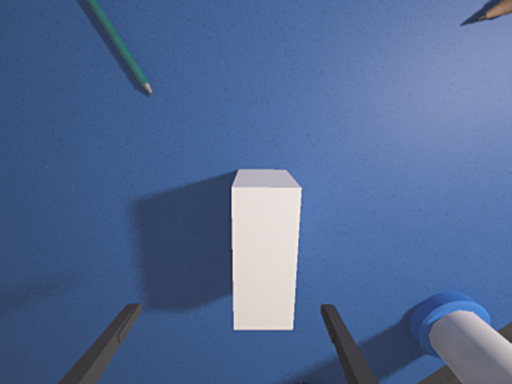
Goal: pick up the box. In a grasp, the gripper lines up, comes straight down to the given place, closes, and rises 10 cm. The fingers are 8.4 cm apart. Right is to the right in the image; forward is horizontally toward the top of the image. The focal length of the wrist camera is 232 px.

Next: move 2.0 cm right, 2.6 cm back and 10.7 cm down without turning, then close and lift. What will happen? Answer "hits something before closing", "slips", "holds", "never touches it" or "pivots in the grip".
holds

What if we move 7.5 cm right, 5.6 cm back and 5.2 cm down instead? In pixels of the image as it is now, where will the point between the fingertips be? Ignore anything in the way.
(339, 318)

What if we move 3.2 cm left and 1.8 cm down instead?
(174, 283)
